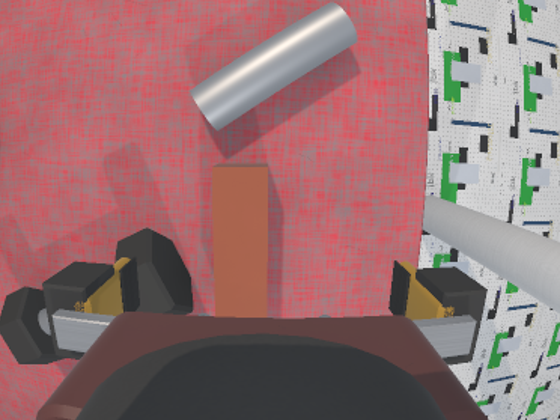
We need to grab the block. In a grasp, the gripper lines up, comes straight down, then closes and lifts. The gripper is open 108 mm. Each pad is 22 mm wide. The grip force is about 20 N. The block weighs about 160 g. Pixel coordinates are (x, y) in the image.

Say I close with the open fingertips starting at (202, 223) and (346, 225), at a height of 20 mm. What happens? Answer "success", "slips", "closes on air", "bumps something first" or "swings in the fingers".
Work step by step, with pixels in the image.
Way in: clear.
The fingers overlap it by 23 mm from their tips.
Width at the pads: 39 mm
Once gripped, the pads press on it head-on.
Weight: about 160 g
Center of mass: (242, 240), 12 mm horizontally from the middle of where it's gripped
The pads can hold that.
Answer: success
